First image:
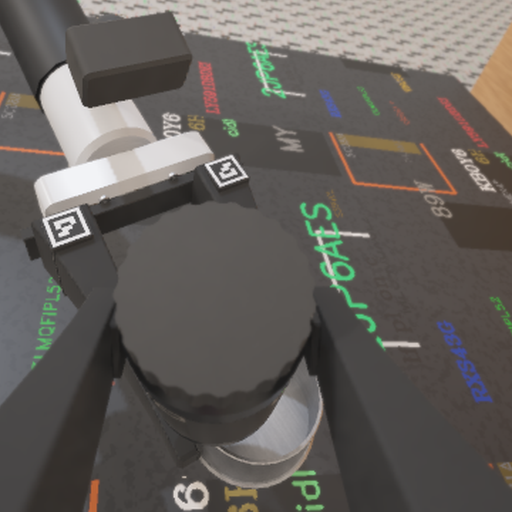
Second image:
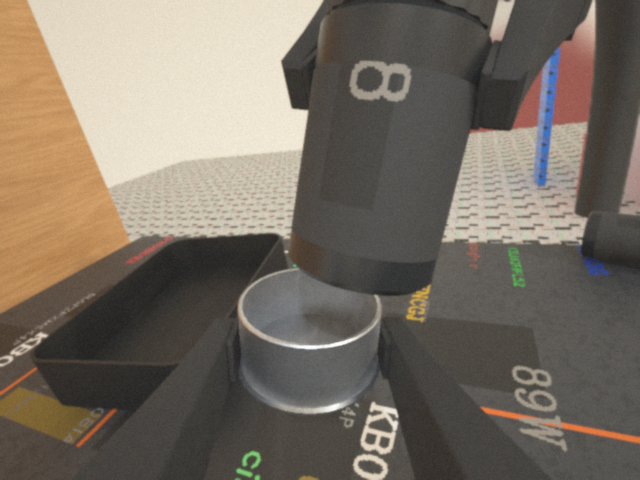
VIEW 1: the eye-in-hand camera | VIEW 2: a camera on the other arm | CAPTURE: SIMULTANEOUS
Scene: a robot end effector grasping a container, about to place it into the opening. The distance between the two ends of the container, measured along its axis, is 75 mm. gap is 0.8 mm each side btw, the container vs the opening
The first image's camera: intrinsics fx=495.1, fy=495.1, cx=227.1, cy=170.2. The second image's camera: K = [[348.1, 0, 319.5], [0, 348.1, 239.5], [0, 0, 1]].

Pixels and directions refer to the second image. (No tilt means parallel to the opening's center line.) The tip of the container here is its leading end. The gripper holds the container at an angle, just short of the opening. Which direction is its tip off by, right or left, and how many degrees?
Left, 7 degrees
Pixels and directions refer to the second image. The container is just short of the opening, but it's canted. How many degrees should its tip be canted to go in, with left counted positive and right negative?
-7°
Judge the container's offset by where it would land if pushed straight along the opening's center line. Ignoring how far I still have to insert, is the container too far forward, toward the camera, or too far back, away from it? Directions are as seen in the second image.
It's too far forward.
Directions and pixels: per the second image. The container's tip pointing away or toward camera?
toward
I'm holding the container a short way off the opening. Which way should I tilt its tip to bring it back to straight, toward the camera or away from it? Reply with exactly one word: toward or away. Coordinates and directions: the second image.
away
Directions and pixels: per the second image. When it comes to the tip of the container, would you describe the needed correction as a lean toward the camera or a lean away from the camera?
Away
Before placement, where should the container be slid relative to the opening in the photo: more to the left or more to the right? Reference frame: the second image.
It should be slid more to the left.
